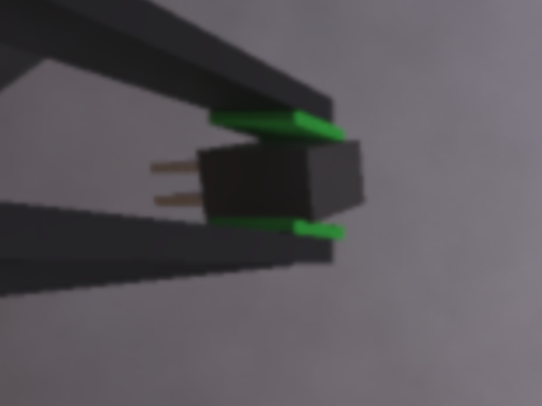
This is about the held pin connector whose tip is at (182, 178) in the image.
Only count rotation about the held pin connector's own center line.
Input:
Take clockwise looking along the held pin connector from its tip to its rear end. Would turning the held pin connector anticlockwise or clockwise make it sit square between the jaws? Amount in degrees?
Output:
Anticlockwise, 13°
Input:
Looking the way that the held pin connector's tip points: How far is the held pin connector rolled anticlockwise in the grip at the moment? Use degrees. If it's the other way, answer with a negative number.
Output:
13
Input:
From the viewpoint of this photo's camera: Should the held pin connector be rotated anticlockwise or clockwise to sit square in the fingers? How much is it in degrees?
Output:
Clockwise, 13°
